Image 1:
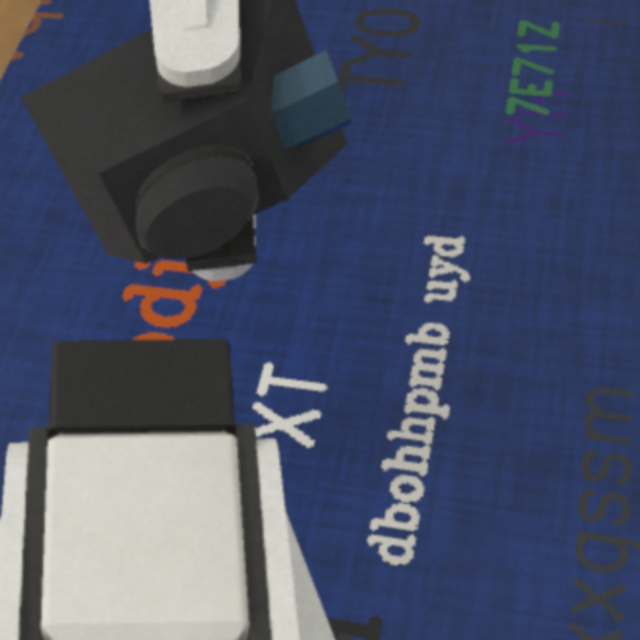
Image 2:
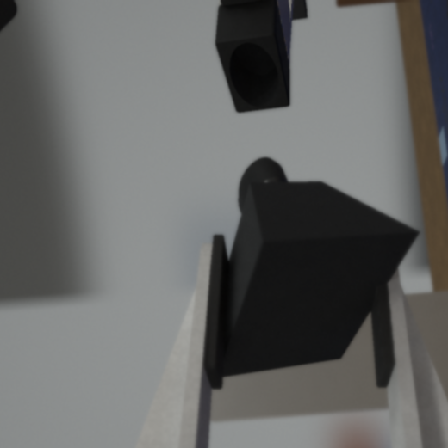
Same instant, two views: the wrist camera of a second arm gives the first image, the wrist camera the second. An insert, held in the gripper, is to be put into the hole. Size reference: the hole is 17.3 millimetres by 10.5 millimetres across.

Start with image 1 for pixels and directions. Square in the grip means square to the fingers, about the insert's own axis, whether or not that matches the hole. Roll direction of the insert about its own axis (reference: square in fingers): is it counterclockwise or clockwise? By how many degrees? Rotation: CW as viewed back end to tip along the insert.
17 deg clockwise

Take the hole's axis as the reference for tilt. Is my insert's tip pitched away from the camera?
No.

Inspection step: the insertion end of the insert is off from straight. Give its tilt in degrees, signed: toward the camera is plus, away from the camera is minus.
18°

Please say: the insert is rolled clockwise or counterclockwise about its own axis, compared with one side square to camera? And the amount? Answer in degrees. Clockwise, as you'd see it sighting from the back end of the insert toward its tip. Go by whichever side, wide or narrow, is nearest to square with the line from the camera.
18 deg clockwise

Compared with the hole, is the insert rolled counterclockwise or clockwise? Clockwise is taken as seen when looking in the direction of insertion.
Clockwise
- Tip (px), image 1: [198, 224]
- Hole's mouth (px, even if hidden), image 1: [141, 374]
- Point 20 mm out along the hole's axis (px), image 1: [139, 248]
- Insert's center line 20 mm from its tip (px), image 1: [190, 159]
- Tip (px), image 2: [257, 182]
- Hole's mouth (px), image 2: [254, 76]
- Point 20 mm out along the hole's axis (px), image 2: [251, 143]
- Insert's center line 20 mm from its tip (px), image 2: [286, 254]
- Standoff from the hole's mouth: 24 mm
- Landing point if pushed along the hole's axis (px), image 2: [260, 103]
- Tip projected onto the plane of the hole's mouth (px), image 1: [205, 372]
